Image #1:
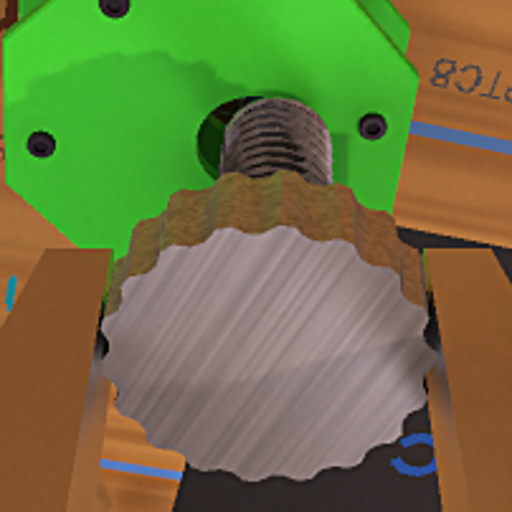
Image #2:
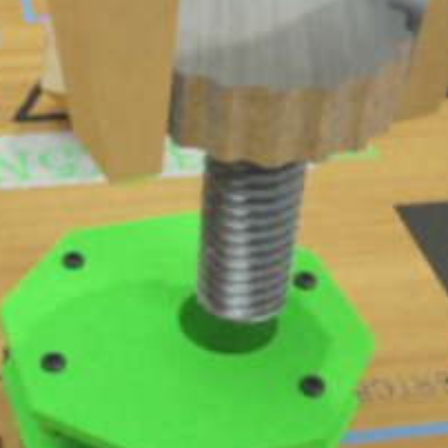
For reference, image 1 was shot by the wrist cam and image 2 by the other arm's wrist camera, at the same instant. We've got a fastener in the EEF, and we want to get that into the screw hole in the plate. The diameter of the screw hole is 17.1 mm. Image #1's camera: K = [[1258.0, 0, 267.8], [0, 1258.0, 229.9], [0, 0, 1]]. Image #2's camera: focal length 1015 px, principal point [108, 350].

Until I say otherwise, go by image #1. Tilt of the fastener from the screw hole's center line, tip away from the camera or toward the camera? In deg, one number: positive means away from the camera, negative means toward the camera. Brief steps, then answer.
If it were straight, the fastener would be seen about 33° from end-on
It's seen about 31° from end-on
Its tail end leans 33 - 31 = 2° toward the camera, so its tip points away from the camera
=> 2
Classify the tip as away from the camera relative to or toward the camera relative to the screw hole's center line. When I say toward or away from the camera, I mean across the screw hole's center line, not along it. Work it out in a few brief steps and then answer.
Image #1: tip at [277, 141], screw hole at [253, 146]
Image #2: tip at [240, 294], screw hole at [227, 320]
Let g be the gap along the axis, d the offset away from image #1's camera, and s the offset to the right in image #1
s ≈ 3.5 mm
In image #1 it looks -0.7 mm out along the axis: 0.54 g + 0.84 d - 0.01 s = -0.7
In image #2 it looks 4.6 mm out along the axis: 0.75 g - 0.55 d + 0.37 s = 4.6
Solving: g = 2.6 mm, d = -2.5 mm
=> Toward
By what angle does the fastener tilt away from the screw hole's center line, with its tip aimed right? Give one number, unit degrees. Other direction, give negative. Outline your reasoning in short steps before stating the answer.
Tip at [277, 141]
30 mm back along its center line: [271, 264]
If it were straight, that would be at [278, 270]
The difference has a component of 7.4 px left
At about 7.93 px/mm, that's 7.4 / 7.93 = 0.9 mm
Its tail end leans asin(0.9 / 30) = 2° that way, so its tip points right
=> 2
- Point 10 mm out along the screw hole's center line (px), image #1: [252, 184]
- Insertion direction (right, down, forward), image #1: [0.00, -0.60, 0.80]
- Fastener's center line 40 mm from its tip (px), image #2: [263, 80]
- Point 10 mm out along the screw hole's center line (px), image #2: [234, 274]
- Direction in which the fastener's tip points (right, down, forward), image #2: [0.01, 0.73, 0.68]
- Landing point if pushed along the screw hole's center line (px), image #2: [239, 306]
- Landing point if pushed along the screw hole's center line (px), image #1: [277, 132]
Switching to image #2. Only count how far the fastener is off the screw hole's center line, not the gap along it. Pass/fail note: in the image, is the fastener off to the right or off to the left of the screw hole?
Off to the right
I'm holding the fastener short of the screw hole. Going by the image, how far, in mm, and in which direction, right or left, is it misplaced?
1.6 mm, right
